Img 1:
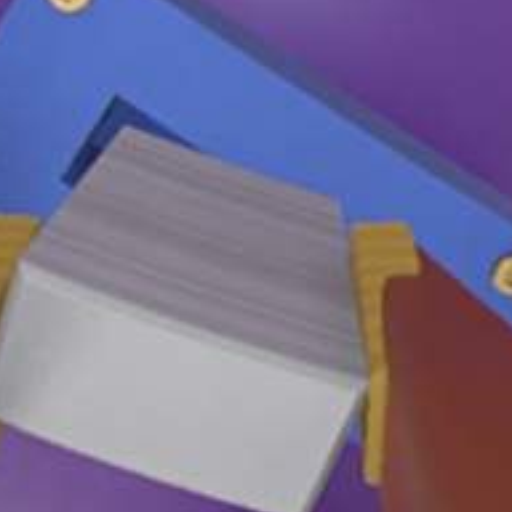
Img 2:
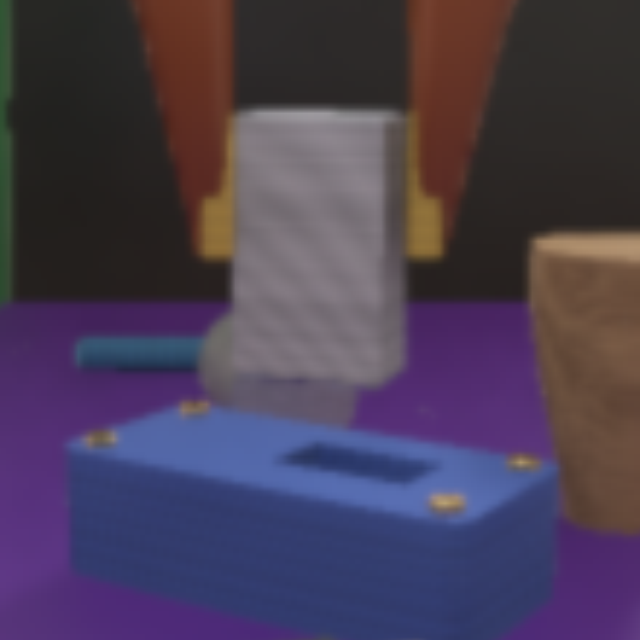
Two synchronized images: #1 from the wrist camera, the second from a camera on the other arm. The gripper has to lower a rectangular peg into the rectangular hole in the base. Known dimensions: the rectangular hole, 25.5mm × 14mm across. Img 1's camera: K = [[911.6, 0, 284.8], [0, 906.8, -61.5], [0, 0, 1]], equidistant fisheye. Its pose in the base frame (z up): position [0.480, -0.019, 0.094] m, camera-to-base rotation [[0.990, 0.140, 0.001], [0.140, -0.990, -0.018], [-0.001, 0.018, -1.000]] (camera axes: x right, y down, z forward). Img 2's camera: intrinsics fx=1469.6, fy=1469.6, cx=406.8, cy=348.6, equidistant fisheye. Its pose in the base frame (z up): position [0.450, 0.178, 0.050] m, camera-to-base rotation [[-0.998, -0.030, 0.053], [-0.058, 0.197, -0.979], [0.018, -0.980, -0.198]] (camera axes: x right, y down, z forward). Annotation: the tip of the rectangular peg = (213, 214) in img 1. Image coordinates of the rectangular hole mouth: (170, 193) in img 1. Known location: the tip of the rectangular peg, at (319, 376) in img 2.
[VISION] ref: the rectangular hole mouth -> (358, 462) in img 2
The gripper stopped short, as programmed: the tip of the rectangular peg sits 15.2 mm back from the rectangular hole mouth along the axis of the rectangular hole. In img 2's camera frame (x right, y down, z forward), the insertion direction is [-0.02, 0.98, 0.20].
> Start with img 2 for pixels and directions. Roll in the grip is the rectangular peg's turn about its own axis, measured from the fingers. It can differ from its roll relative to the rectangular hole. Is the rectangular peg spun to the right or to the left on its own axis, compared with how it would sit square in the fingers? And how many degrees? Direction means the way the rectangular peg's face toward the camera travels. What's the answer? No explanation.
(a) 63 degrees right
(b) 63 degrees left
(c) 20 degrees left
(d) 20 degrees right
c
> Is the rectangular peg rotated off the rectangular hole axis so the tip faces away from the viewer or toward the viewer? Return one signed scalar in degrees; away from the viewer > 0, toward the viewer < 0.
0
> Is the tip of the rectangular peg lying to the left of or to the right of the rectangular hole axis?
Left
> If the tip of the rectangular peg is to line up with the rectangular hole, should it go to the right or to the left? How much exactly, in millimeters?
Right, 6.5 mm
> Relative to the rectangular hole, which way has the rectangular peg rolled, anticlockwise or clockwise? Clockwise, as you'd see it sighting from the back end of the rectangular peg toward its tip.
Anticlockwise
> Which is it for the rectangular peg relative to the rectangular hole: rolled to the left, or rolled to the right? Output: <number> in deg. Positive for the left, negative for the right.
-14
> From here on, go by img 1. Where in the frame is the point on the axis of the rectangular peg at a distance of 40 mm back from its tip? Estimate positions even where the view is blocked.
(168, 393)
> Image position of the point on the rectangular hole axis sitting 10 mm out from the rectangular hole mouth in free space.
(160, 217)
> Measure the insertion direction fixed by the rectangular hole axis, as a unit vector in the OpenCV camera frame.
[0.00, -0.02, 1.00]
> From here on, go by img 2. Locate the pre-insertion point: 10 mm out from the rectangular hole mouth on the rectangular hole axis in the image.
(358, 404)
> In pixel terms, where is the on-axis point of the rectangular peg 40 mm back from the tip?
(321, 128)
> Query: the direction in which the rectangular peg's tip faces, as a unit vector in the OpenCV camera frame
[-0.02, 0.98, 0.20]
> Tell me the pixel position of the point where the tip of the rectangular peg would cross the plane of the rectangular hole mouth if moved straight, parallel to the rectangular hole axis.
(318, 466)
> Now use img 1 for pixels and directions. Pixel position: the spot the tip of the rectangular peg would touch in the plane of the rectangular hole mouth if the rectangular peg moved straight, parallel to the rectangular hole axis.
(222, 176)
